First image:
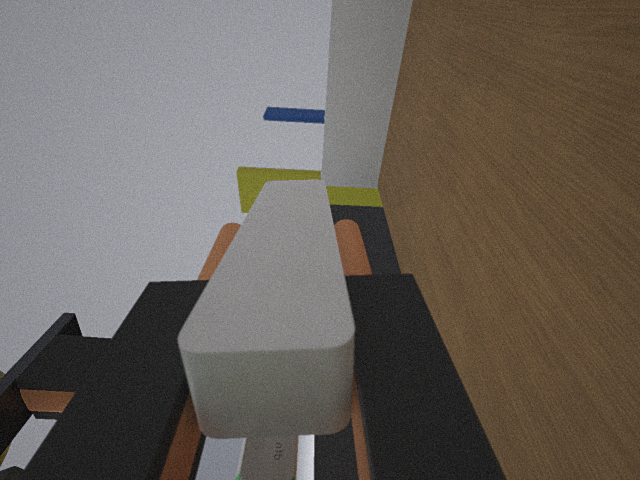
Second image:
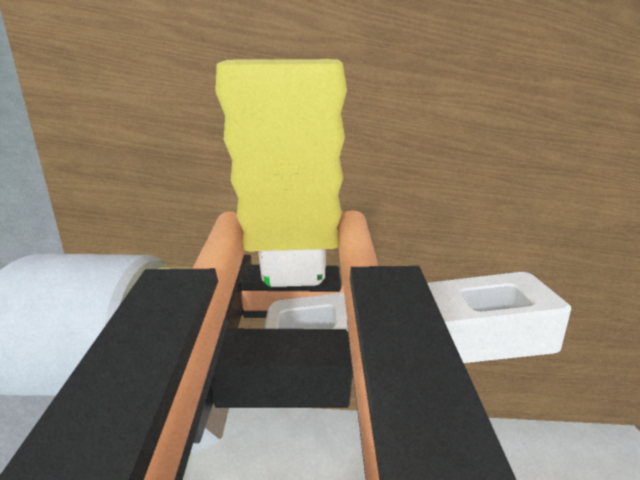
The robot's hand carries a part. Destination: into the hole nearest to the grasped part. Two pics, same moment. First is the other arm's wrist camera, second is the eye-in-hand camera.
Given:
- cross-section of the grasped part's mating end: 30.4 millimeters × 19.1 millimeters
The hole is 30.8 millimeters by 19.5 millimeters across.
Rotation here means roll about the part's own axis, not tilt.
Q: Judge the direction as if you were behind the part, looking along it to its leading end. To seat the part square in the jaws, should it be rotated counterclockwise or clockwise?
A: clockwise

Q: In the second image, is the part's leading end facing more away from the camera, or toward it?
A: away

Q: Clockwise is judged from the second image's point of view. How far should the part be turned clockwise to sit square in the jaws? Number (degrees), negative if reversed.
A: +1.8
